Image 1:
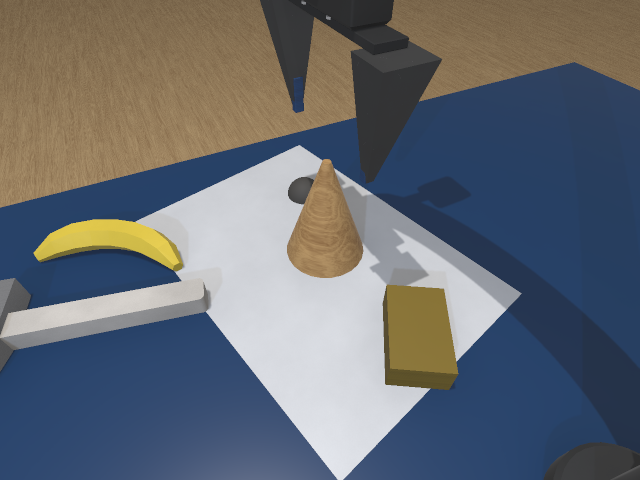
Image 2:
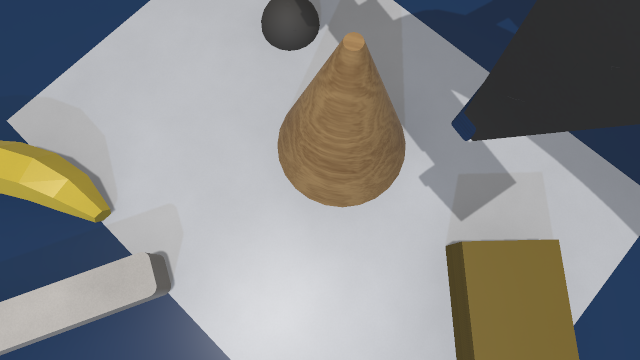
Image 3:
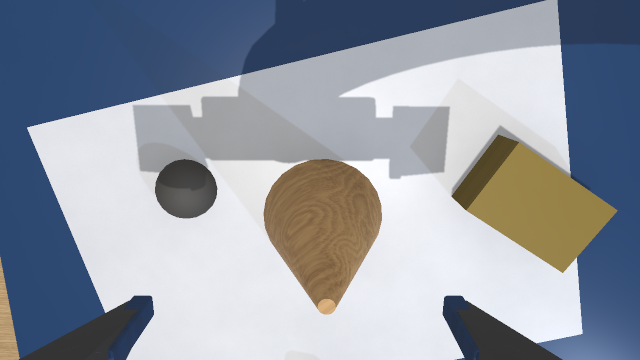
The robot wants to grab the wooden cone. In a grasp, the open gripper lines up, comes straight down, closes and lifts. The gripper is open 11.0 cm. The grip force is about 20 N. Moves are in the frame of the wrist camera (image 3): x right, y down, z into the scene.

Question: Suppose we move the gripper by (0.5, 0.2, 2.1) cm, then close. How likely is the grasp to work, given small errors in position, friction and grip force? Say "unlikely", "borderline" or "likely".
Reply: likely

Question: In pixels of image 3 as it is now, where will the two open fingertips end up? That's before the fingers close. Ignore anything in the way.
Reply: (185, 295) and (440, 295)

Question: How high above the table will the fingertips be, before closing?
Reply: 9.7 cm

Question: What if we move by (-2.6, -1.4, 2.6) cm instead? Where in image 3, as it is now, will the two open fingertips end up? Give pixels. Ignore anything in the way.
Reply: (119, 255) and (367, 255)
